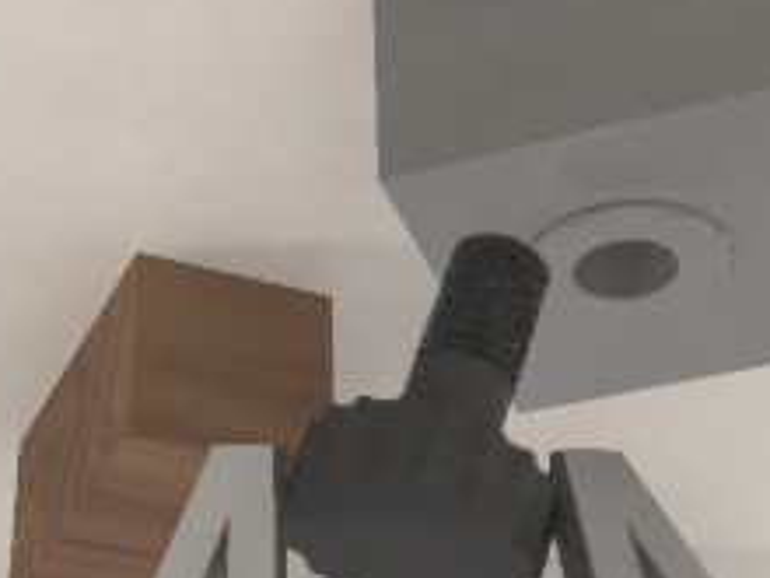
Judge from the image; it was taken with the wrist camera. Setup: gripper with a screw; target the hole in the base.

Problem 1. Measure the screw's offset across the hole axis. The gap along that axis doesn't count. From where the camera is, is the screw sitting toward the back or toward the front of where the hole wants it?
front

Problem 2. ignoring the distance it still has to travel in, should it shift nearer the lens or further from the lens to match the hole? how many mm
further from the lens, 13.4 mm

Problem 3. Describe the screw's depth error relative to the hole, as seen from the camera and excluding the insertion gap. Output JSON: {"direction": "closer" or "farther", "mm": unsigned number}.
{"direction": "closer", "mm": 13.4}

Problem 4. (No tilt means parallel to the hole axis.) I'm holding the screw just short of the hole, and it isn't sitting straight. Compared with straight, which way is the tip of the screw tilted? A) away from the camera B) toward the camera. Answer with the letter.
A

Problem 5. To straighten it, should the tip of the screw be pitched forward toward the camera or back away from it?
The tip should be pitched forward toward the camera.

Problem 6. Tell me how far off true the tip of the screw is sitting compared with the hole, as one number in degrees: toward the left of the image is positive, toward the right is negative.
-18°

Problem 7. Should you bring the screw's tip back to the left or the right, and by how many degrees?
The left, 18°

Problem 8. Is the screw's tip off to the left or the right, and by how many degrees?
The right, 18°

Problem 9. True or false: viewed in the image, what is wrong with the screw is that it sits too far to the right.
False
